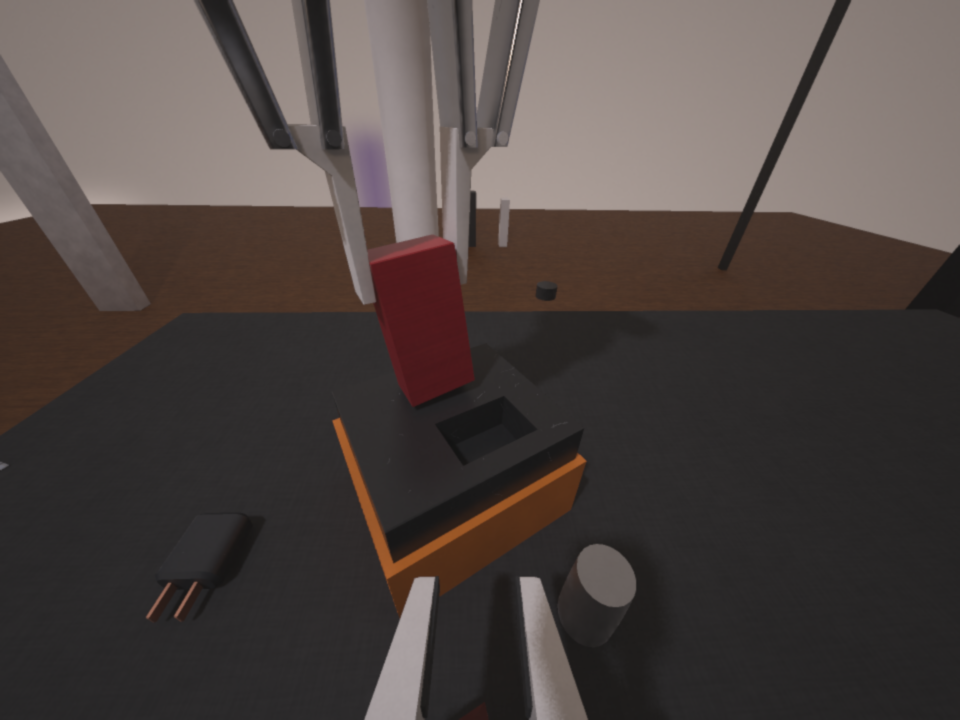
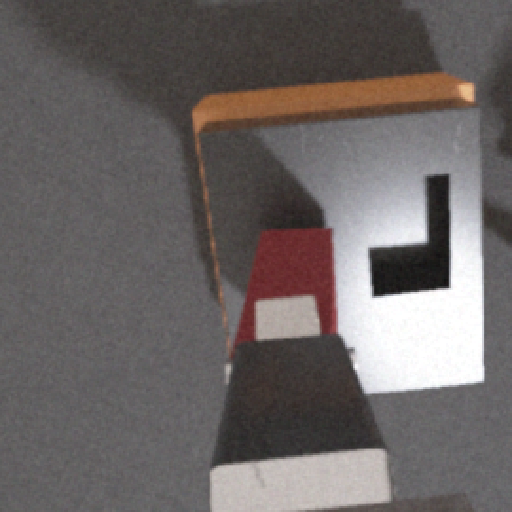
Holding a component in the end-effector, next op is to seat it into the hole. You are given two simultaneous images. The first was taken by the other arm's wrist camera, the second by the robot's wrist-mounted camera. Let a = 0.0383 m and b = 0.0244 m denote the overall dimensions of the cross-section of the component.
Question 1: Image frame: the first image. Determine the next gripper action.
Swing the component's rear end 7° to the right, pivoting on its tip. Move the component 26.9 mm to the right and 31.3 mm toward the viewer. Then guide it straight in.
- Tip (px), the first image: (436, 383)
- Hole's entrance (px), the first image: (486, 426)
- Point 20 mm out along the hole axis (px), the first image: (487, 397)
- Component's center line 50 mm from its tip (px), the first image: (418, 304)
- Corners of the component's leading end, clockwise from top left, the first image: (399, 385), (455, 362), (473, 380), (413, 406)
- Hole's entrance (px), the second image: (409, 237)
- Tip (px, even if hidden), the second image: (301, 277)
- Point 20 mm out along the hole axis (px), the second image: (420, 257)
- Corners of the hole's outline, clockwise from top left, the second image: (362, 182), (449, 173), (452, 289), (371, 298)
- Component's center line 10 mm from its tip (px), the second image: (299, 291)
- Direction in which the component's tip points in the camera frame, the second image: [0.02, -0.43, 0.90]
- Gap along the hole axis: 4.8 mm
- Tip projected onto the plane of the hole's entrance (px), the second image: (300, 273)
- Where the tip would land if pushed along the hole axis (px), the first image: (436, 389)
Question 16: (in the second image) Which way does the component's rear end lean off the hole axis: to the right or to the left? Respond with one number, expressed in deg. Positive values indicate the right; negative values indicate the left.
-6
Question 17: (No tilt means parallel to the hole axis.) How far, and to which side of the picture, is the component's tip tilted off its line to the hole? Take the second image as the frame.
6° to the right
